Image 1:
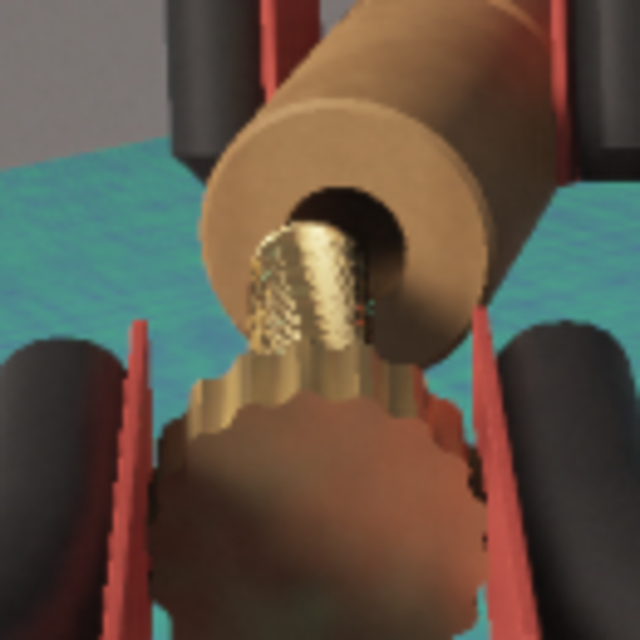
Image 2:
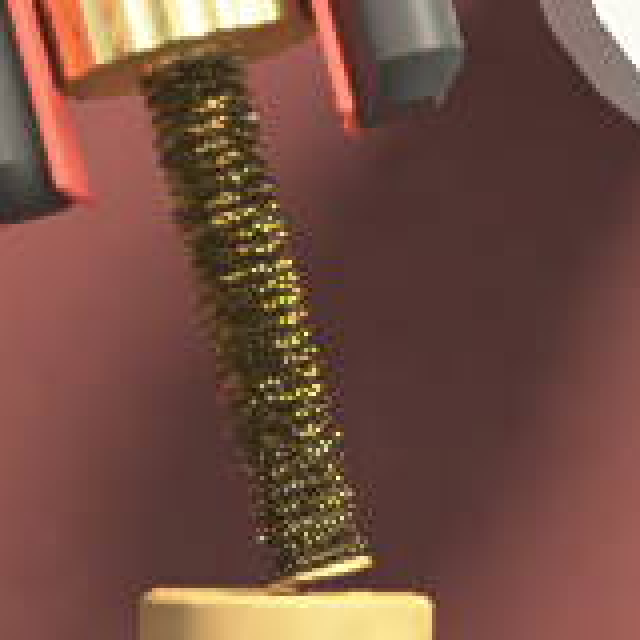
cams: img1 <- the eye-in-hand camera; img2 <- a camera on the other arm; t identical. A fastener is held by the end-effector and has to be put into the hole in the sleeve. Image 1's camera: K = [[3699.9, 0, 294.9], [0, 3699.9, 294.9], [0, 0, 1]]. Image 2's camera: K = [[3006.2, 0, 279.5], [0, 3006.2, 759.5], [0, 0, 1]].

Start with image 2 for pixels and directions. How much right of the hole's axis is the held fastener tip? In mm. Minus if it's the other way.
1.7
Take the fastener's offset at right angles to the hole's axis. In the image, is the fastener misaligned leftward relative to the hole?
No
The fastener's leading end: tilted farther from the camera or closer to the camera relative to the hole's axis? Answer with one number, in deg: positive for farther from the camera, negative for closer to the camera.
-1
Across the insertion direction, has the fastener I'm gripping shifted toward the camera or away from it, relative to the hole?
It has shifted away from the camera.
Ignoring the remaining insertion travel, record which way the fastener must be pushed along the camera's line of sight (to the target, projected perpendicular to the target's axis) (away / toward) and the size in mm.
Toward, 1.2 mm
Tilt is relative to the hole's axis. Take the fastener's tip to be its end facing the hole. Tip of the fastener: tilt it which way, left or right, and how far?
15° to the left
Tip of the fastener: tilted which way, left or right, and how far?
15° to the right
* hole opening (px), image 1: [344, 246]
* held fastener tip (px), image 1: [308, 275]
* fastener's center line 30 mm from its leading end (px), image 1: [317, 519]
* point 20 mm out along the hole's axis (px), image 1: [234, 397]
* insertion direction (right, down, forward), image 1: [0.26, -0.34, 0.90]
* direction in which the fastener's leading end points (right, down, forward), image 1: [-0.01, -0.34, 0.94]
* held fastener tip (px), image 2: [319, 578]
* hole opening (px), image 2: [286, 593]
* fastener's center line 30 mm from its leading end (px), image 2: [176, 15]
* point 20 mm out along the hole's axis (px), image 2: [292, 204]
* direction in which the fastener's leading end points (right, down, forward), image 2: [0.25, 0.97, 0.06]
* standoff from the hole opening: 0.8 mm
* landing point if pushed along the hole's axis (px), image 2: [319, 593]
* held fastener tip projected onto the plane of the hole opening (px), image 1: [313, 269]
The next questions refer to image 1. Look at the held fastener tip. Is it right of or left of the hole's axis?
left
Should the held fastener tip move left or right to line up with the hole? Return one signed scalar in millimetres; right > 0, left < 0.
1.6
